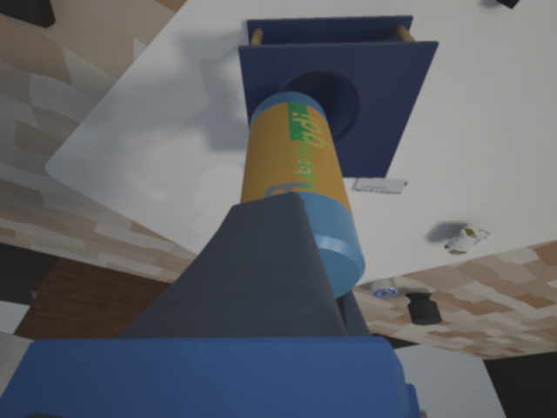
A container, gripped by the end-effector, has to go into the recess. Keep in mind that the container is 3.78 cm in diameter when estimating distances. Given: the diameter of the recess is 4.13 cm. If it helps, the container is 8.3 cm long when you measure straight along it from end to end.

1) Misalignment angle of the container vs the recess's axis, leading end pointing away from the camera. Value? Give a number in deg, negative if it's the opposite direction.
4
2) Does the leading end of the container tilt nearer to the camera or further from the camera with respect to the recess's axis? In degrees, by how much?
4° further
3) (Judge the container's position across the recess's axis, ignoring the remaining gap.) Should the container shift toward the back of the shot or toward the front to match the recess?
Toward the front
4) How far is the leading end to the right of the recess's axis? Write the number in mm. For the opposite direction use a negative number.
-13.4
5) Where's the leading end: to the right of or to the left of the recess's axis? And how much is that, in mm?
13.4 mm left
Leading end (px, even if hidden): (288,128)
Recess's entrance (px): (314,114)
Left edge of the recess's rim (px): (274,118)
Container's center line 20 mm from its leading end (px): (289,151)
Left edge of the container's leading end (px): (255,131)
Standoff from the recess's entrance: 8.5 mm
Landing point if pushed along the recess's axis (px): (288,118)
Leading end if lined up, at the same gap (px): (315,124)
